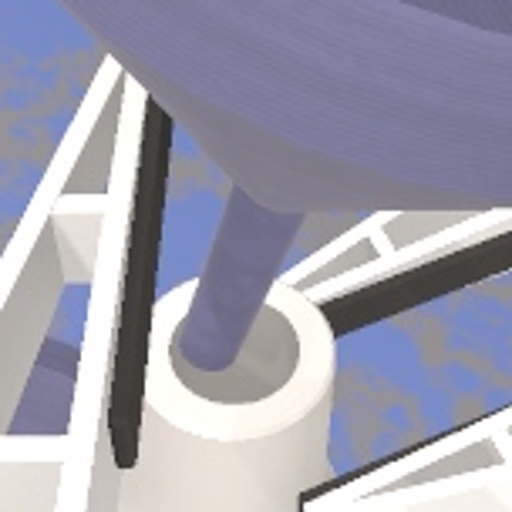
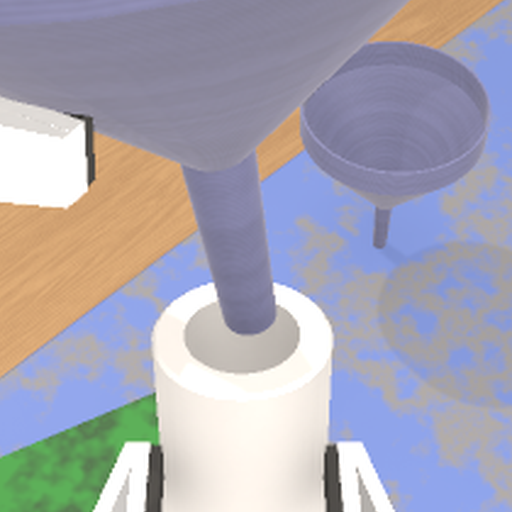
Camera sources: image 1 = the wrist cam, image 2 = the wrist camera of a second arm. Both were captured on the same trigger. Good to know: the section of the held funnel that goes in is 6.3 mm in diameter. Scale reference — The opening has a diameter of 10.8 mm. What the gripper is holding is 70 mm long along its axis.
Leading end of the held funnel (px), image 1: (208, 345)
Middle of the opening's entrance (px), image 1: (234, 349)
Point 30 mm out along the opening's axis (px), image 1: (244, 97)
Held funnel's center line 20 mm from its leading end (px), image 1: (271, 196)
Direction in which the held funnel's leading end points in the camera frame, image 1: [-0.30, 0.71, 0.63]
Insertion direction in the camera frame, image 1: [-0.08, 0.76, 0.64]
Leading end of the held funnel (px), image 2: (250, 313)
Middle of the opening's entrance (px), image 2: (242, 333)
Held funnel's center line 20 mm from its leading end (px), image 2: (219, 162)
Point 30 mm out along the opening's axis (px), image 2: (237, 41)
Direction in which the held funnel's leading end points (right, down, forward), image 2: [0.13, 0.58, 0.80]
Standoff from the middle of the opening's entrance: 0.7 mm
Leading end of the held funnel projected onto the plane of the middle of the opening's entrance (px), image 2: (250, 319)
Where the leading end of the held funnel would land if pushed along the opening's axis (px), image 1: (208, 350)
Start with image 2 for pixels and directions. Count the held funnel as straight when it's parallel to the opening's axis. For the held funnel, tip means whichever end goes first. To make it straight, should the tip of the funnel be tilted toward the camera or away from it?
The tip should be tilted 11° toward the camera.
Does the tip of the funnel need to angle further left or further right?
Further left
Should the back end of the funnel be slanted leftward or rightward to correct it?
It should be slanted rightward.
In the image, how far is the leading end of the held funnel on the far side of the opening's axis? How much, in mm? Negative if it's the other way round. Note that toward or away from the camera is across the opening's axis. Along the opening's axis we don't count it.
+2.0
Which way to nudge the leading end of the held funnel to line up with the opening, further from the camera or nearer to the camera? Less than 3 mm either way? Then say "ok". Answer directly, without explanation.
ok
